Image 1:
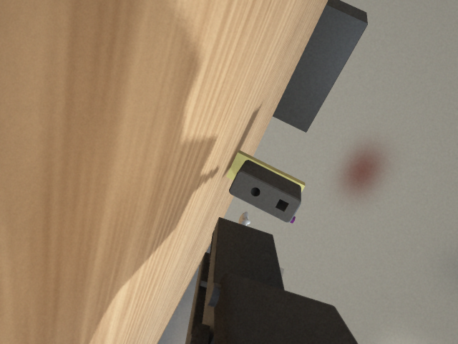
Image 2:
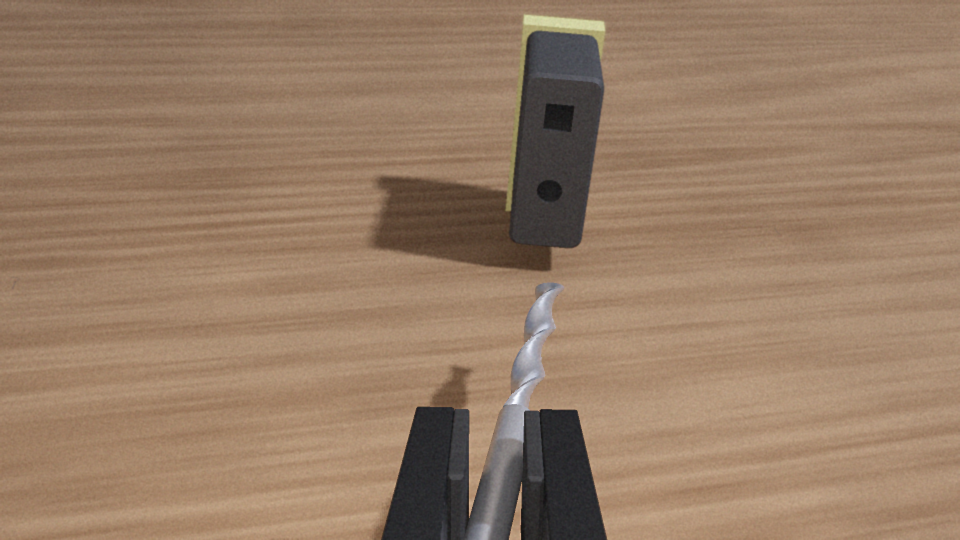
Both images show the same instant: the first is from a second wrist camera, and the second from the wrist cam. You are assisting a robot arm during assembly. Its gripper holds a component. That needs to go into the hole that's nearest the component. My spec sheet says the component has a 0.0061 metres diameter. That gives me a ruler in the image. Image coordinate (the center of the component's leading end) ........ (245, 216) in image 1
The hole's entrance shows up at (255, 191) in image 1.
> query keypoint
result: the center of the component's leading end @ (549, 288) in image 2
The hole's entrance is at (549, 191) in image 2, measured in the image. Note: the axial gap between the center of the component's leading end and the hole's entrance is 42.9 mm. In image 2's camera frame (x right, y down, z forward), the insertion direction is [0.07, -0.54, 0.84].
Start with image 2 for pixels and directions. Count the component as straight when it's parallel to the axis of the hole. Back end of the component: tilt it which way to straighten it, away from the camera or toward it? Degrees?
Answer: Away from the camera, 3°

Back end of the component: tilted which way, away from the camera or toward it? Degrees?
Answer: Toward the camera, 3°

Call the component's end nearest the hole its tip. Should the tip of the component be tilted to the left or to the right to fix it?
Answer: The tip should be tilted to the left.

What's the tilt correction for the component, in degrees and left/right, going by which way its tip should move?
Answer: 7° left

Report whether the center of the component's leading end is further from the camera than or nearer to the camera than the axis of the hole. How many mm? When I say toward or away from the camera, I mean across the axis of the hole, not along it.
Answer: 0.1 mm nearer
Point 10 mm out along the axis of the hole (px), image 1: (253, 196)
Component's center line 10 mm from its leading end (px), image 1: (244, 222)
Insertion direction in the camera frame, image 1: [0.20, -0.26, 0.94]
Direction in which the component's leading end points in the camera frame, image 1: [0.11, -0.16, 0.98]
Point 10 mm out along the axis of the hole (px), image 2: (549, 211)
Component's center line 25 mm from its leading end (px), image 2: (532, 358)
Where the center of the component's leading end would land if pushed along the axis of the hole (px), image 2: (549, 191)
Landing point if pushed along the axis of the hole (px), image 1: (255, 192)

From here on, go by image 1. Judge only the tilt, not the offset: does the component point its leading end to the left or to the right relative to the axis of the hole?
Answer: Left

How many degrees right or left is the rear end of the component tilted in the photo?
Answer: 3° right.
